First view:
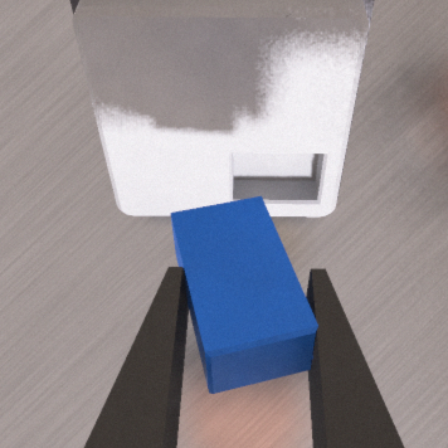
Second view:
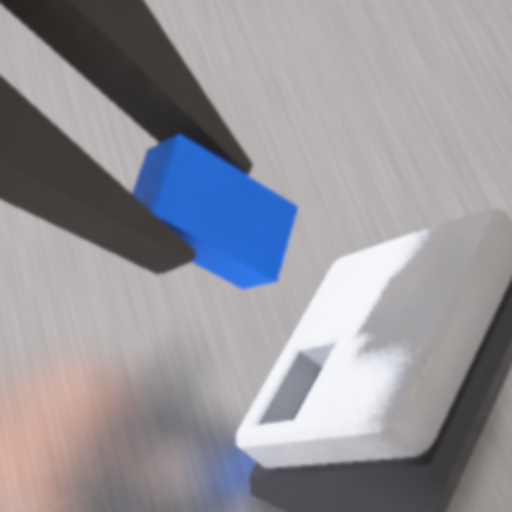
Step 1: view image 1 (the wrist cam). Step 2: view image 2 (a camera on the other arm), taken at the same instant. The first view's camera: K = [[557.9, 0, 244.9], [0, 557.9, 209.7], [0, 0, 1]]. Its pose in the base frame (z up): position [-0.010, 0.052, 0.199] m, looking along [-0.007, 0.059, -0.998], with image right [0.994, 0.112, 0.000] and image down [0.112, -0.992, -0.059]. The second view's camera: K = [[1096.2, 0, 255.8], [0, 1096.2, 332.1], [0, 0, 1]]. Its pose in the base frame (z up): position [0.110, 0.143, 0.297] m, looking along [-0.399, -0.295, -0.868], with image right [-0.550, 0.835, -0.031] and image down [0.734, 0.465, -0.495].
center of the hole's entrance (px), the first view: [276, 179]
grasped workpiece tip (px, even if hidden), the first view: [217, 224]
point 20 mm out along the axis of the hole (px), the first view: [279, 232]
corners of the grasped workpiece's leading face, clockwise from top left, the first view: [173, 212], [257, 196], [256, 235], [178, 250]
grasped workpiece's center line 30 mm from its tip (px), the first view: [251, 328]
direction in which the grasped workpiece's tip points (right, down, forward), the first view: [-0.26, -0.66, 0.71]
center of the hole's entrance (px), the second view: [295, 381]
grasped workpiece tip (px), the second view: [272, 249]
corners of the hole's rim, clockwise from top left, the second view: [297, 348], [337, 338], [294, 418], [254, 423]
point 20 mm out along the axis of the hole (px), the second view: [241, 335]
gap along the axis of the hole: 32 mm
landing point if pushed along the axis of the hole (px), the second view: [358, 326]
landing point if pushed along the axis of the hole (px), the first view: [221, 135]

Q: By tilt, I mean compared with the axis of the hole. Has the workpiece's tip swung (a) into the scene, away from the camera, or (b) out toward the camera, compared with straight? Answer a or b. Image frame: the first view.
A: a

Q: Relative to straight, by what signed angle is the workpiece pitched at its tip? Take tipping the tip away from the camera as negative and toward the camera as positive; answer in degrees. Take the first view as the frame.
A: -5°

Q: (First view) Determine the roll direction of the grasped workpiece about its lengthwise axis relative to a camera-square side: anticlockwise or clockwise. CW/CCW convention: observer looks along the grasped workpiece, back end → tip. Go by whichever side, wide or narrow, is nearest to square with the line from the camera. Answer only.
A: clockwise

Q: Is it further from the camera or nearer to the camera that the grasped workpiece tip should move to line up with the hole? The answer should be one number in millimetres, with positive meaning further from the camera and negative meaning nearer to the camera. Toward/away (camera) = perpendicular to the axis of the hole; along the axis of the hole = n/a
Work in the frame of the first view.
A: +17

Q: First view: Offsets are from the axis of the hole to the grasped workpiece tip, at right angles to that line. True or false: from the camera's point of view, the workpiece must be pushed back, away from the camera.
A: True

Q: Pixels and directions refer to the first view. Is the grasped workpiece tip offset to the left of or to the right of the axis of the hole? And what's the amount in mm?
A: left, 15 mm

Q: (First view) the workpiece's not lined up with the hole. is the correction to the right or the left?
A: to the right

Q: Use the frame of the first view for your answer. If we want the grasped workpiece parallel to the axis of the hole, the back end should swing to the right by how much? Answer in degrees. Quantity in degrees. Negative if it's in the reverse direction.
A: -15

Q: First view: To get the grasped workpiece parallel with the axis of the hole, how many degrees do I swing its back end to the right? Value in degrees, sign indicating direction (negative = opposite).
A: -15
